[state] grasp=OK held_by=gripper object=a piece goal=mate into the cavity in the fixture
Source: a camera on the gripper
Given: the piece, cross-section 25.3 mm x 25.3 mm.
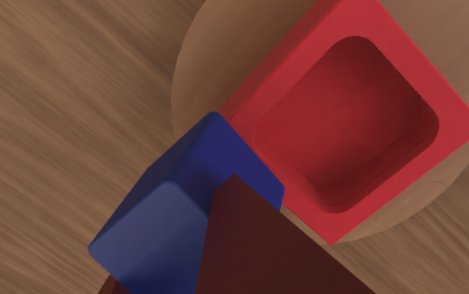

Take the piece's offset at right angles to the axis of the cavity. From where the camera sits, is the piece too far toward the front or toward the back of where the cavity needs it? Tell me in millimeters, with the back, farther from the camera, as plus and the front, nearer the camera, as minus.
+4 mm
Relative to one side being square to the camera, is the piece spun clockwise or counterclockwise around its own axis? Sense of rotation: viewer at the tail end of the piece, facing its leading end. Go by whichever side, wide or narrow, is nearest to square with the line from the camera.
clockwise
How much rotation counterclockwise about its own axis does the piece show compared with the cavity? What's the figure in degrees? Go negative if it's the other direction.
-4
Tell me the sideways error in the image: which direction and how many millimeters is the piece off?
Left, 31 mm
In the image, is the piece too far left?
Yes
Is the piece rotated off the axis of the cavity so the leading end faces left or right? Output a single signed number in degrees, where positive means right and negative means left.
10
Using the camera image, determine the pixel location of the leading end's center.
(212, 182)
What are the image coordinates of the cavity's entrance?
(343, 134)
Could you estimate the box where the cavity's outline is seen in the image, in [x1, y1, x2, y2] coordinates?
[240, 22, 450, 222]
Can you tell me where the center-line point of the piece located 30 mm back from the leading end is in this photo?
(177, 253)
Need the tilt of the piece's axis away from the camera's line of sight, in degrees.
30°
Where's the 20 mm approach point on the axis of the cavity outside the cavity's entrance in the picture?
(360, 172)
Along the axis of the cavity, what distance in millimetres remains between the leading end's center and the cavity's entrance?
5 mm
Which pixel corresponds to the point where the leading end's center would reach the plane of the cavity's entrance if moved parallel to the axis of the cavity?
(213, 172)
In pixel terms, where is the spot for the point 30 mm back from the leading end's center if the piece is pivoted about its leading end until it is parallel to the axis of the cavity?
(204, 253)
